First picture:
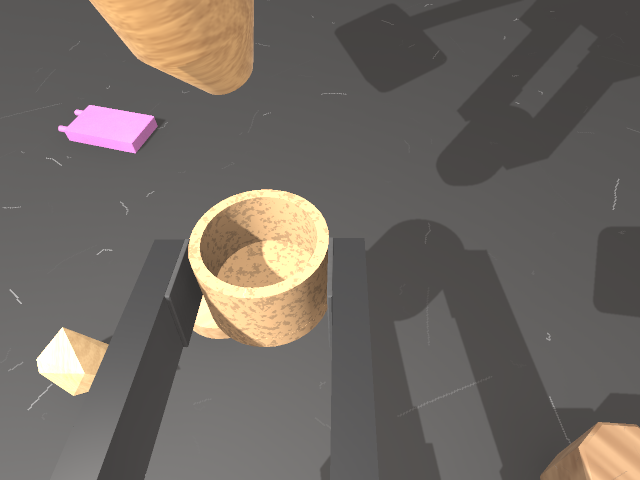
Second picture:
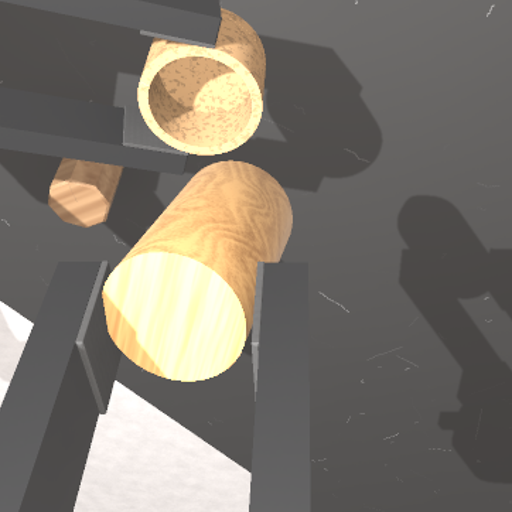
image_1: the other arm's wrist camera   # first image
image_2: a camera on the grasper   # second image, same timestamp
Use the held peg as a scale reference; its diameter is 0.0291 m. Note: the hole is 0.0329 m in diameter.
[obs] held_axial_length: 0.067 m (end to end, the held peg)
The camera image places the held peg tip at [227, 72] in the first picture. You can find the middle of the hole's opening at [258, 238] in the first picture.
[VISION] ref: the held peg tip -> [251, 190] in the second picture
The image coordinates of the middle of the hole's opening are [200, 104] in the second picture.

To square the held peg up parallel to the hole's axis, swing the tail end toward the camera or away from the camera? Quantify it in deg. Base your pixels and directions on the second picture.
Away, 15°
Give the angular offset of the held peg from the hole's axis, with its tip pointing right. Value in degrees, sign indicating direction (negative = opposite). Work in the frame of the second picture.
12
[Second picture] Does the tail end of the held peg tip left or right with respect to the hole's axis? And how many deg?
Left, 12°
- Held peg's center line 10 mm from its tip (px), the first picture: [206, 40]
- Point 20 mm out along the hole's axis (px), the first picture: [247, 187]
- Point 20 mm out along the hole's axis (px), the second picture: [192, 141]
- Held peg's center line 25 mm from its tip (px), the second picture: [228, 227]
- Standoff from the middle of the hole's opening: 40.4 mm
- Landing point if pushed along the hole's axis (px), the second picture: [259, 109]
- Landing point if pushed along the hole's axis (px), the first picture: [252, 192]
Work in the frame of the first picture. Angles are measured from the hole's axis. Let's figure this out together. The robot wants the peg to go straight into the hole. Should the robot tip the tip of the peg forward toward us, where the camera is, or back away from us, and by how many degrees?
Forward toward us, 10 degrees.
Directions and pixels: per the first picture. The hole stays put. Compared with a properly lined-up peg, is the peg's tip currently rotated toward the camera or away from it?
The tip is rotated 10° away from the camera.
